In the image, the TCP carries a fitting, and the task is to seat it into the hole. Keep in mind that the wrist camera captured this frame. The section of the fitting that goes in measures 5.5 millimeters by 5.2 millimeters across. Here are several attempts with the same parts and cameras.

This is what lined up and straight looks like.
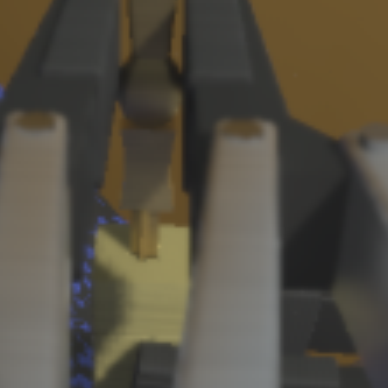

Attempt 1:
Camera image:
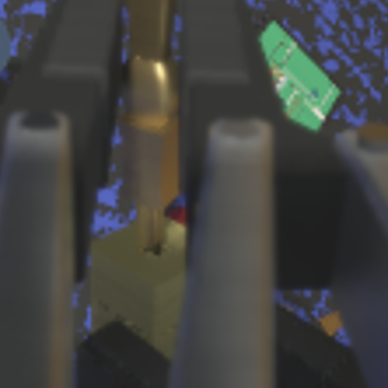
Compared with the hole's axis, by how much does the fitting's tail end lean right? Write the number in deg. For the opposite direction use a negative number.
-1
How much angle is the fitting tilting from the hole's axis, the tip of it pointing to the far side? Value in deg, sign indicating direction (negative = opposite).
5
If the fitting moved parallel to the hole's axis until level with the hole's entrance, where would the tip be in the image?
(149, 258)
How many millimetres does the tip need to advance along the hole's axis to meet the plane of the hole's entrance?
4 mm

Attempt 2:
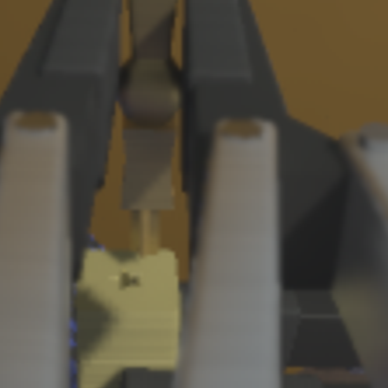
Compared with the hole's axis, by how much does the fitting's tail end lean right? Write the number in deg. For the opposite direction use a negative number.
0
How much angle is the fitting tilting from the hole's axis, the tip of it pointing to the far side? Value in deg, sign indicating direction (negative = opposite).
1
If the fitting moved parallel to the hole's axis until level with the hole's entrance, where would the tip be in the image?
(145, 269)
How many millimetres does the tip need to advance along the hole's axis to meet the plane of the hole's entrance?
4 mm

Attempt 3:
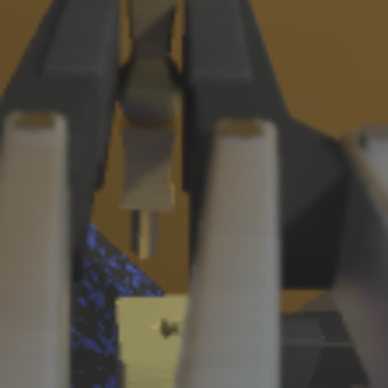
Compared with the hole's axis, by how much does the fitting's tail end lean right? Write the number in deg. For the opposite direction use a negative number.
-1
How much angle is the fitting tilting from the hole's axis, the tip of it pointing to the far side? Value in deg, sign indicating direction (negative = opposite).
-4
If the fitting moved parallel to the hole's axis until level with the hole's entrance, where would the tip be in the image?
(142, 316)
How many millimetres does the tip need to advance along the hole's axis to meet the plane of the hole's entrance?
17 mm

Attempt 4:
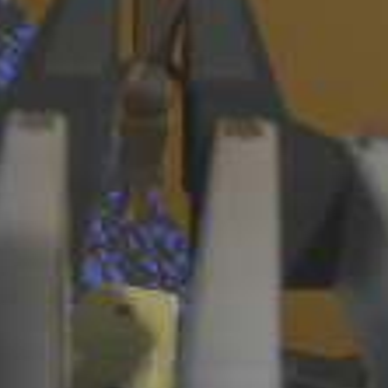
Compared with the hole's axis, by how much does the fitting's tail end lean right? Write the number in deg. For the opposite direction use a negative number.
3
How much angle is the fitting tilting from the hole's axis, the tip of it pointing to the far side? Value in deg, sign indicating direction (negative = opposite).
21
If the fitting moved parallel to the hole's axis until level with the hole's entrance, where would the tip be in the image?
(129, 307)
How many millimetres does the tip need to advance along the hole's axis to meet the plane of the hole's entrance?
23 mm
